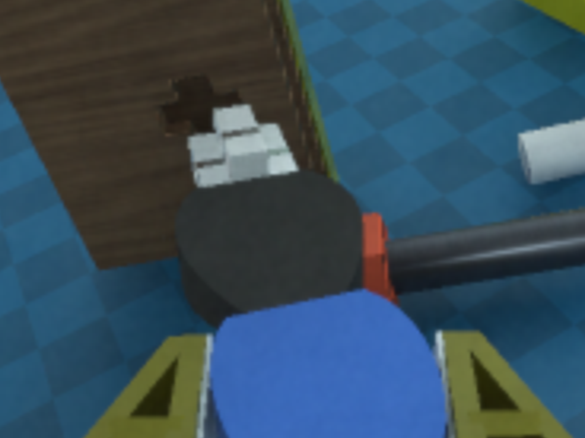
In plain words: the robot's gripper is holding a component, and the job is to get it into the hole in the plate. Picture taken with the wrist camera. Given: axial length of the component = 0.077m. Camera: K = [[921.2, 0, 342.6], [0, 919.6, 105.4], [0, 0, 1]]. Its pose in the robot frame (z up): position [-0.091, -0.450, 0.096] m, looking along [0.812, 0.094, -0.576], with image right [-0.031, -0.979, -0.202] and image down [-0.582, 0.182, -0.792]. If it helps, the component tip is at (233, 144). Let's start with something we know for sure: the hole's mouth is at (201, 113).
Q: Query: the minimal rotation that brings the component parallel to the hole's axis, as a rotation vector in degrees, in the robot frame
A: [0, -4, -16]

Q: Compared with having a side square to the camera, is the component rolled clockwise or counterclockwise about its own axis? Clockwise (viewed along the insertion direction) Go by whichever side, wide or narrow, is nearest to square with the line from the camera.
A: Clockwise

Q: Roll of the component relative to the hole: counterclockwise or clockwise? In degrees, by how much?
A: Clockwise, 11°

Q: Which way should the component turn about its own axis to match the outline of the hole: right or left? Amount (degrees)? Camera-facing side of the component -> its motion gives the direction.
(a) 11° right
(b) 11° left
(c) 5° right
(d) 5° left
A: b

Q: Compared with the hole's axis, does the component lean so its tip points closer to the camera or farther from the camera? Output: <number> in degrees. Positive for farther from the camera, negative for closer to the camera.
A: 10

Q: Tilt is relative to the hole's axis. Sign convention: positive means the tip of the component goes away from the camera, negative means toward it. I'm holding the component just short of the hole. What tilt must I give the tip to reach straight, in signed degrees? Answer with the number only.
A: -10

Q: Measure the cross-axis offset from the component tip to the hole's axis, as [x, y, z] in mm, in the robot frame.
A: [0.0, 7.4, -0.8]

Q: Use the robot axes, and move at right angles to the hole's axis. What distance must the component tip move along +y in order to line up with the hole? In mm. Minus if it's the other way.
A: 7

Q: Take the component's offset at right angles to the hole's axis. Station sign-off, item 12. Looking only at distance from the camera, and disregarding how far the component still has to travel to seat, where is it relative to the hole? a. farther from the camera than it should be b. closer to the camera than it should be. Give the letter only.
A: b

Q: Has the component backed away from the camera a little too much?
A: No

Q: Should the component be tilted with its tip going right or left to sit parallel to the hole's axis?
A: Right

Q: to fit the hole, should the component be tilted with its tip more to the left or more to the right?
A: right

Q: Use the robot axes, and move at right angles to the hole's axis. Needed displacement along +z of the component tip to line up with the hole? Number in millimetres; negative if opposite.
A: -1

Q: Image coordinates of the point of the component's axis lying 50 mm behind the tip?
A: (300, 327)

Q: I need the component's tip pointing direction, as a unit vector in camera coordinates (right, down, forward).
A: [-0.28, -0.45, 0.85]

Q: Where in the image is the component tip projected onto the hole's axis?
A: (194, 154)

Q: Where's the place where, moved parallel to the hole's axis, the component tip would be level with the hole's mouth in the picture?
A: (238, 103)
